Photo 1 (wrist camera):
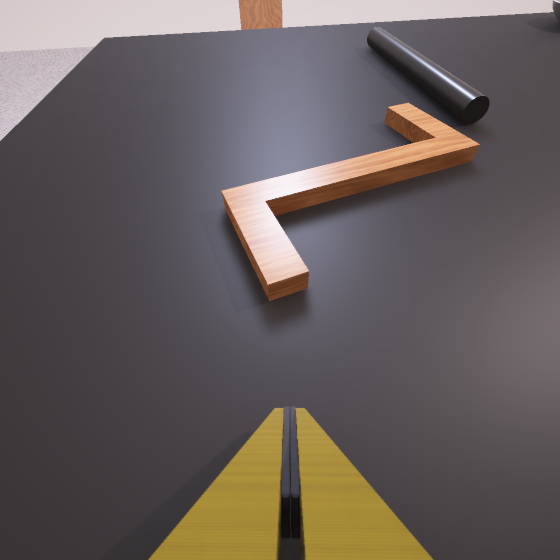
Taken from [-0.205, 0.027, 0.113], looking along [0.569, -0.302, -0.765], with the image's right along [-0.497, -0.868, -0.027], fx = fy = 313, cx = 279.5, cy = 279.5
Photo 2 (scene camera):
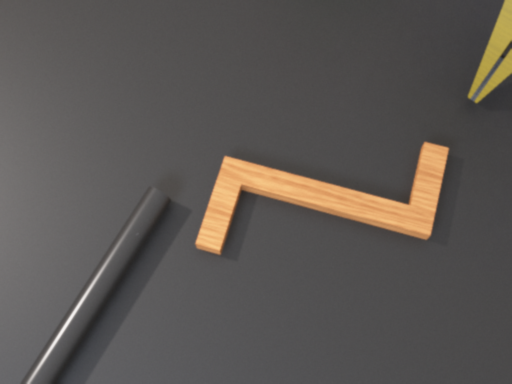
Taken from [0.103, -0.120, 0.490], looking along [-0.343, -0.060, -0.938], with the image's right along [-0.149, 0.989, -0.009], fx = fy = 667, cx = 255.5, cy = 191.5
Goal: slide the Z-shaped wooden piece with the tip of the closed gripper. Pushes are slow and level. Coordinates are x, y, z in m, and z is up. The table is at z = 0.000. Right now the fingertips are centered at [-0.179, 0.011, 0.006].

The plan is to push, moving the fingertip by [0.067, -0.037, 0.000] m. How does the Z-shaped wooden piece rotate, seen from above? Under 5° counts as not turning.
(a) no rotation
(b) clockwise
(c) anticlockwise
b

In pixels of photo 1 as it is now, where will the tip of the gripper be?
[283, 252]

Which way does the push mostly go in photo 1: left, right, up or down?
up

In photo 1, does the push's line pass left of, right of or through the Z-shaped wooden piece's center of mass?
Left of it
